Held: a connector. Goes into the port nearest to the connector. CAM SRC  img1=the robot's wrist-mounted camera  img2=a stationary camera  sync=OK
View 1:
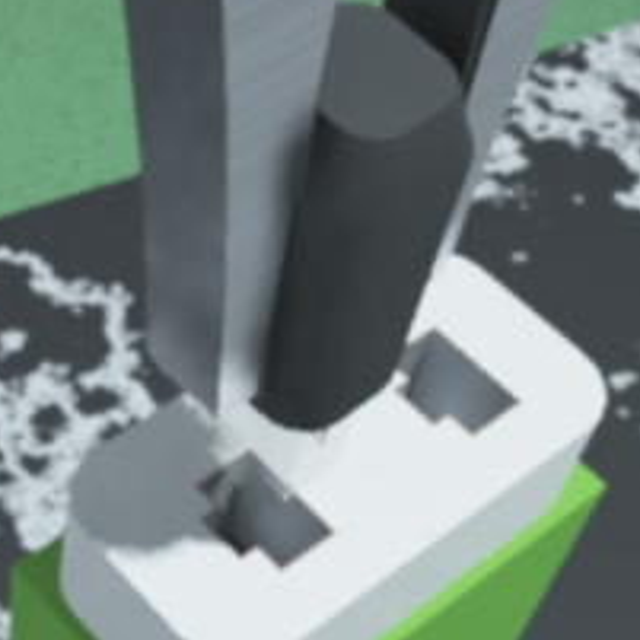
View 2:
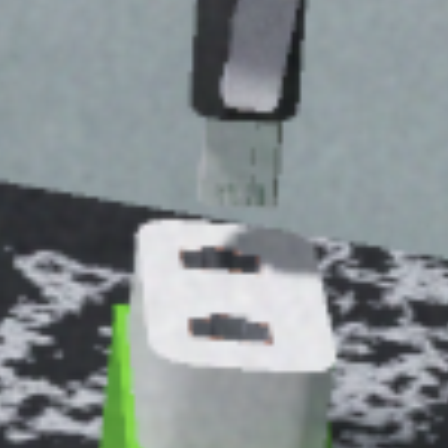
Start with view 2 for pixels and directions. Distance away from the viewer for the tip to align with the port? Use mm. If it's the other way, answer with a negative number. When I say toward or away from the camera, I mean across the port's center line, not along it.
0
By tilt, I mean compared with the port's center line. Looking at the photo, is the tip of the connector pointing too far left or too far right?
It's pointing too far right.
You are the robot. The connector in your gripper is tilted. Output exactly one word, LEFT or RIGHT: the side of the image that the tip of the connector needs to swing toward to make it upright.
LEFT
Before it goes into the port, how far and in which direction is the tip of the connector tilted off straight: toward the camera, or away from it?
3° toward the camera
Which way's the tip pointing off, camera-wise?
Toward the camera.
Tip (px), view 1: [268, 439]
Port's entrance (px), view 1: [265, 508]
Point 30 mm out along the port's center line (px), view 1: [320, 311]
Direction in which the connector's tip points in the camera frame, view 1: [0.00, 0.51, 0.86]
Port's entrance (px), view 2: [220, 262]
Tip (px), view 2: [237, 201]
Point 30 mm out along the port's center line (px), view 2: [241, 81]
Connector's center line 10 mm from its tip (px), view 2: [241, 139]
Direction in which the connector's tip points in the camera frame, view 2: [-0.05, 0.95, 0.30]
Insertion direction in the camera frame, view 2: [-0.09, 0.93, 0.36]
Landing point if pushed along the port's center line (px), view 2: [230, 262]
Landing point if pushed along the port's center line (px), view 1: [252, 499]
